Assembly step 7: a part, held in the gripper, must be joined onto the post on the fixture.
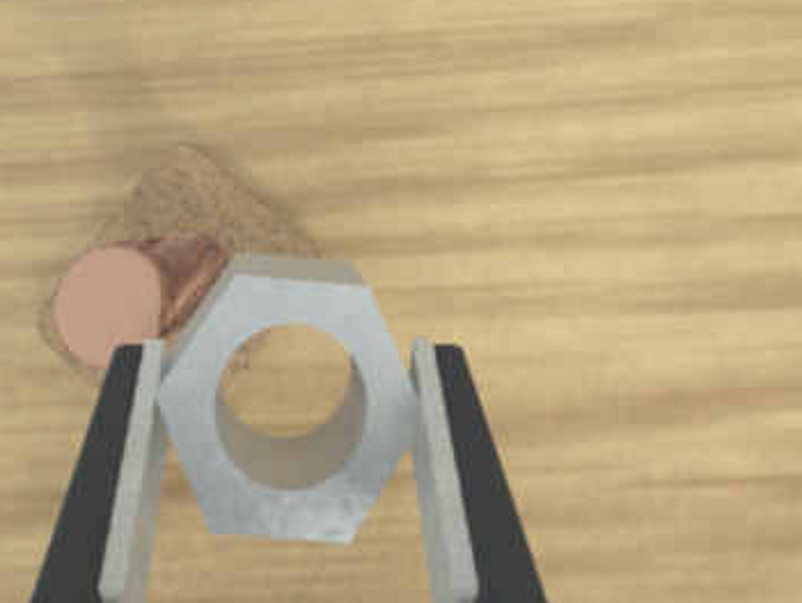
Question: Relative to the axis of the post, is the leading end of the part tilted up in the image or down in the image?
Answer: Up
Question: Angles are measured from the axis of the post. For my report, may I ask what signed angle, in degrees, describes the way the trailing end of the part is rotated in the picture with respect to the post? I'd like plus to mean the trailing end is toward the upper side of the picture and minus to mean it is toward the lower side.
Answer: -8°
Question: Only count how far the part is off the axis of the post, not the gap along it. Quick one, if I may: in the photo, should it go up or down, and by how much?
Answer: Up, 6.2 mm
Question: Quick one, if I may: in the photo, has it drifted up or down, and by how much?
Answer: Down, 6.2 mm
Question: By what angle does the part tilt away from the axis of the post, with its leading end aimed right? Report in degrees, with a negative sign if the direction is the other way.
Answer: -7
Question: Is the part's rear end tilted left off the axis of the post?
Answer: No
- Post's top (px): (107, 305)
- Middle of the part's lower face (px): (284, 364)
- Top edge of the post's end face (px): (111, 247)
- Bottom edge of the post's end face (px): (104, 365)
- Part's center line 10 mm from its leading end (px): (289, 393)
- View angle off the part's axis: 17 degrees
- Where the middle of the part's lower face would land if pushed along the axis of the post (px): (287, 358)
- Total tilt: 11 degrees
